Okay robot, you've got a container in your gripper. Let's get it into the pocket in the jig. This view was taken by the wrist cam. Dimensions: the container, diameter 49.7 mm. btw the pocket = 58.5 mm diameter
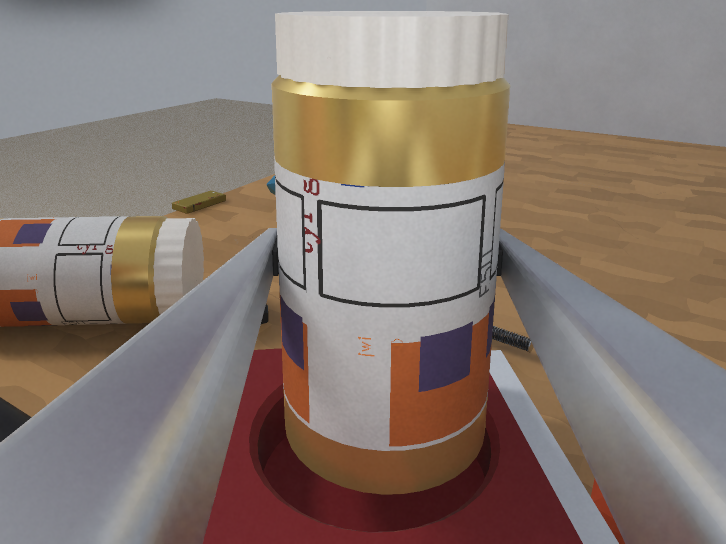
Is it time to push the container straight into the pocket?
Yes. It's lined up and straight, so push it straight in.
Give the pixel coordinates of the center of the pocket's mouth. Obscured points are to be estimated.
(373, 428)
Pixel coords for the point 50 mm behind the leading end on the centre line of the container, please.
(387, 239)
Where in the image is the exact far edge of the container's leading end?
(384, 370)
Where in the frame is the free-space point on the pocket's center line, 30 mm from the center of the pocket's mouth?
(374, 322)
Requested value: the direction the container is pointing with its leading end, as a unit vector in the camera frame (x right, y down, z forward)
[0.00, 0.96, 0.29]
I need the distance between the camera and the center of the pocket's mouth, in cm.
16.5 cm
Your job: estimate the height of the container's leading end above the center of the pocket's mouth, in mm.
1 mm
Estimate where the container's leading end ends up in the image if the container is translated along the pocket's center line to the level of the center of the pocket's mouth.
(384, 427)
